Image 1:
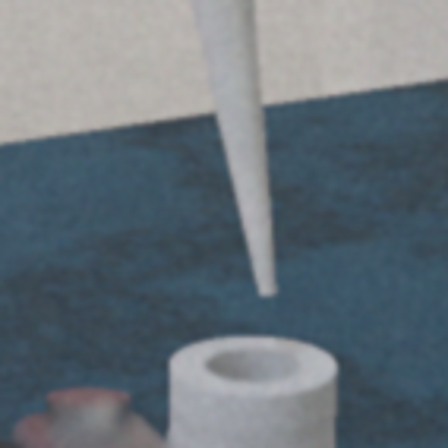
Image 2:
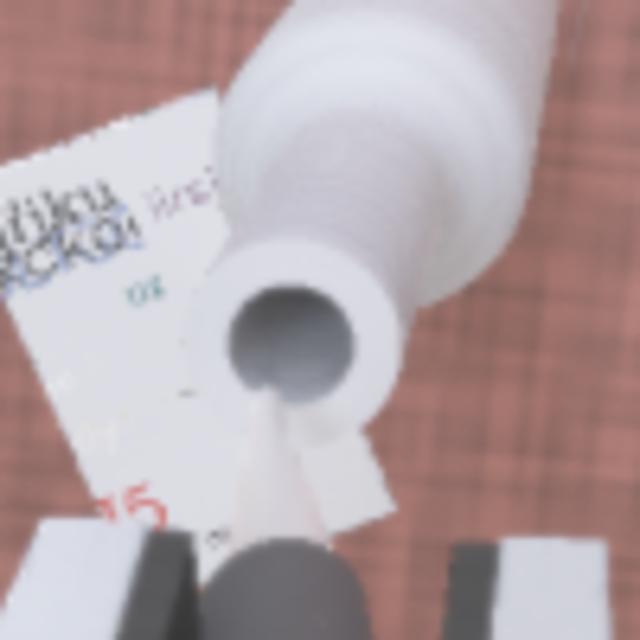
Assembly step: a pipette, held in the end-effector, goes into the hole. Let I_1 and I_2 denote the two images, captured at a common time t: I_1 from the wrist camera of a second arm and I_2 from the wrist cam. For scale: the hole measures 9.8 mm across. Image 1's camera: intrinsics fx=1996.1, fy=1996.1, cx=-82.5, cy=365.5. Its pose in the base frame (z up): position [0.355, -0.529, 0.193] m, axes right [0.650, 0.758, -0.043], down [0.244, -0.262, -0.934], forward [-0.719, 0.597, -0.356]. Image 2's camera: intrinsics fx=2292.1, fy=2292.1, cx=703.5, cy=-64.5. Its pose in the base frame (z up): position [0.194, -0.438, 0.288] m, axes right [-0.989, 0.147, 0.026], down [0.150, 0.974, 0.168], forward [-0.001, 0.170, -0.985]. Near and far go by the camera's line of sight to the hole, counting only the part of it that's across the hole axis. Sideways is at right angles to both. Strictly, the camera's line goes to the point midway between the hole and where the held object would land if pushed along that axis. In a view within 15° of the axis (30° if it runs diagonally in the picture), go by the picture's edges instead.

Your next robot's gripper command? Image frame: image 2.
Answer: Tilt the pipette's rear end 8° left and 8° away from the camera, pivoting on its tip. Shift the pipette 1 mm toward the camera. Then push it straight in.
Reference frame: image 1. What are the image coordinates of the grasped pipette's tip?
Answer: (268, 293)
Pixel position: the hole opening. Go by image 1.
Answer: (252, 365)
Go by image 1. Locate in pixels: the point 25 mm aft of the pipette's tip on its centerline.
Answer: (230, 47)
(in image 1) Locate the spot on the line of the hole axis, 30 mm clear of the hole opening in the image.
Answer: (257, 75)
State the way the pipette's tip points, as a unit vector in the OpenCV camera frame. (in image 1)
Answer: [0.19, 0.95, 0.23]
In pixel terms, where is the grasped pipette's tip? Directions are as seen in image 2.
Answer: (266, 397)
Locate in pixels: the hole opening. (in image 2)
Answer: (291, 345)
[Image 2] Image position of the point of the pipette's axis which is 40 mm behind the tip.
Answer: (281, 609)
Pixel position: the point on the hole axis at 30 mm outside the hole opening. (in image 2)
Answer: (220, 506)
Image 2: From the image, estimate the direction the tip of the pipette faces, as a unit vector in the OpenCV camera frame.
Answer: [-0.21, -0.11, 0.97]
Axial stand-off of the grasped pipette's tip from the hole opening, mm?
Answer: 8 mm
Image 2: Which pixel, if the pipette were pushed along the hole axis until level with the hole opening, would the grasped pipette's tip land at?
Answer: (282, 360)
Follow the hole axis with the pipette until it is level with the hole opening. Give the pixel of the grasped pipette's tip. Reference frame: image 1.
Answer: (266, 364)
